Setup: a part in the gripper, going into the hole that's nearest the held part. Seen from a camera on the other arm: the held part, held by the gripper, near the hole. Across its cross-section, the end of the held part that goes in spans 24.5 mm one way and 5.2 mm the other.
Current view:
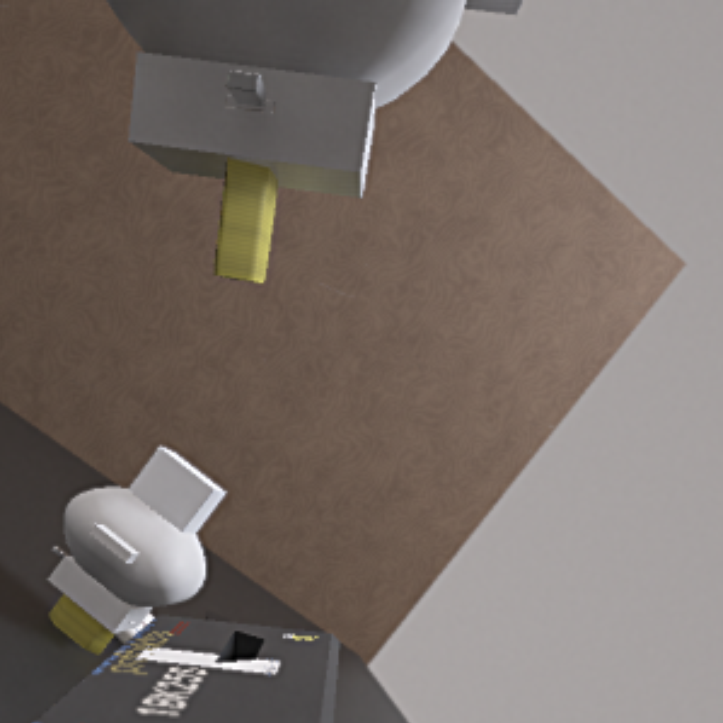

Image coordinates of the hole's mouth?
[242, 647]
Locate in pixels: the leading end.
[242, 280]
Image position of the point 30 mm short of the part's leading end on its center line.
[272, 51]
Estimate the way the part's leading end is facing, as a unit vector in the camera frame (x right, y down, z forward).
[-0.14, 0.95, 0.27]
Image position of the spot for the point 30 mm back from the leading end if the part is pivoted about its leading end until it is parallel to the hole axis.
[260, 59]
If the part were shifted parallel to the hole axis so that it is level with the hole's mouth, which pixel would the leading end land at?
[211, 643]
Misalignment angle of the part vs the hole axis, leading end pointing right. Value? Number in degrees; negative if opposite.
-3
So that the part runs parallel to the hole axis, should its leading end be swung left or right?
right
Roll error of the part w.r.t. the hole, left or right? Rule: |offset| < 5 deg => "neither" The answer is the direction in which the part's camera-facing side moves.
neither
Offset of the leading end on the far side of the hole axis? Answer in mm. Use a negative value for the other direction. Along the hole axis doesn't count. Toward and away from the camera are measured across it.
0.7
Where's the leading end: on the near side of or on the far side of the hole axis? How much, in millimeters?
far side, 0.7 mm
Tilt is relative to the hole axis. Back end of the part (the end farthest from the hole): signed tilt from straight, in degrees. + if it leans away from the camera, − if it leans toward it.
-8°
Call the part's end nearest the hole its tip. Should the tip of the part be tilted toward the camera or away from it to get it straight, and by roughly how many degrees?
Toward the camera, 8°
